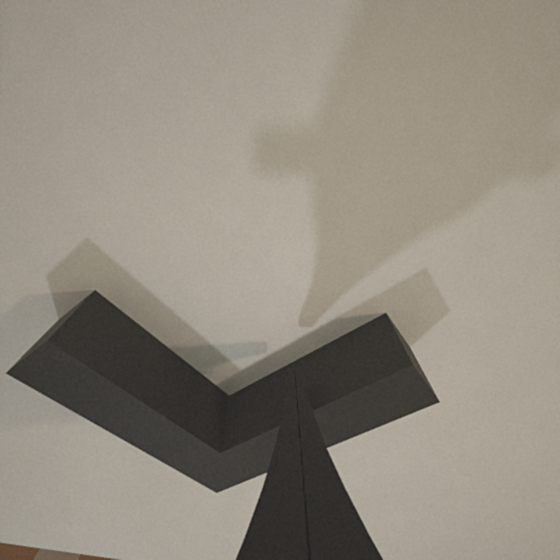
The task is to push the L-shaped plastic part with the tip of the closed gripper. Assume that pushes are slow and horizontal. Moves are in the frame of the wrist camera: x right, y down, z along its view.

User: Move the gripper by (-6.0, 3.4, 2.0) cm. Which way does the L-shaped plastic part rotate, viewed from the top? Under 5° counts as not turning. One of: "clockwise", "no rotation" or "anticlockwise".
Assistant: no rotation

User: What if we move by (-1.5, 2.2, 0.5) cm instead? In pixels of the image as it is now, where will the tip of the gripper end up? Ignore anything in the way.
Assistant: (262, 416)

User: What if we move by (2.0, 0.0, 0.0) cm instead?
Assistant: (338, 373)

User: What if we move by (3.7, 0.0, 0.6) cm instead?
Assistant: (371, 369)

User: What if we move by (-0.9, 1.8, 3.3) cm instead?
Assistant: (274, 386)

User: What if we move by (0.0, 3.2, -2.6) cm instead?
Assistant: (297, 484)

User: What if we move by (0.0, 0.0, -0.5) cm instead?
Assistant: (294, 376)
